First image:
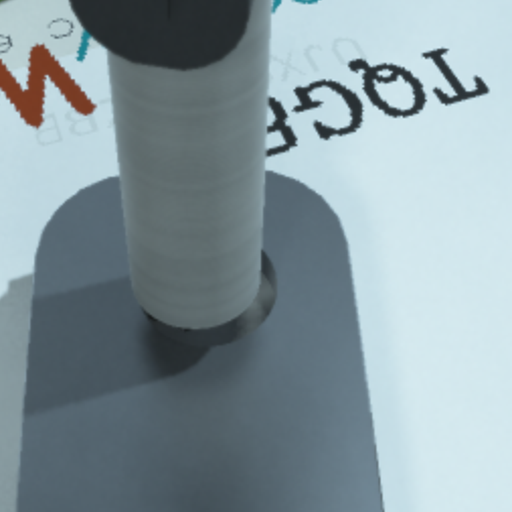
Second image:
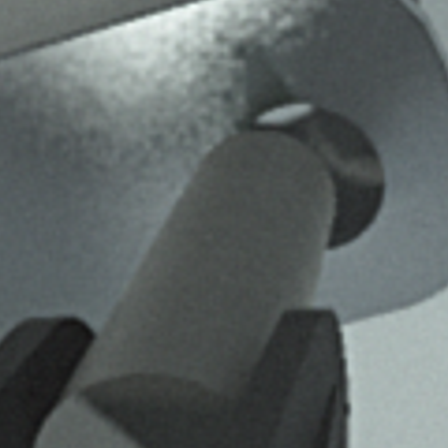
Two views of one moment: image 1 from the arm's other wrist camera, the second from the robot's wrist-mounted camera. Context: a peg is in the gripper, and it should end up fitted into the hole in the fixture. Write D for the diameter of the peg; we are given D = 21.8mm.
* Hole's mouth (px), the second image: (308, 180)
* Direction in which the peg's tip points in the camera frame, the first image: [0.01, 0.72, 0.69]
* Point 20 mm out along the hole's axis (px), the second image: (282, 223)
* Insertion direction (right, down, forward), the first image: [0.03, 0.65, 0.76]
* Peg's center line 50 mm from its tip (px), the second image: (209, 336)
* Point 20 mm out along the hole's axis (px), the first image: (204, 218)
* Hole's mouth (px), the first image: (207, 285)
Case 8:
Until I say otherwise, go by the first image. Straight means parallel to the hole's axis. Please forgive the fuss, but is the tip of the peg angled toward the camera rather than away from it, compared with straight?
Yes
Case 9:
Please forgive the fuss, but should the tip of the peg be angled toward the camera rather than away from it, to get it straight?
No
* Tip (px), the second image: (264, 197)
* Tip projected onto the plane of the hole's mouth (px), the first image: (197, 307)
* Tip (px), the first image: (195, 276)
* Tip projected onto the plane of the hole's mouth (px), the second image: (277, 177)
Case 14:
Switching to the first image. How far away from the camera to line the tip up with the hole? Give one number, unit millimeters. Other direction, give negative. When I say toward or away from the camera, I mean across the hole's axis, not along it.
4.5
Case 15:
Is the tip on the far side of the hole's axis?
No
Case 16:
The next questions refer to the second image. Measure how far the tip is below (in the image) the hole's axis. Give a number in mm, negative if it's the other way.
-0.6
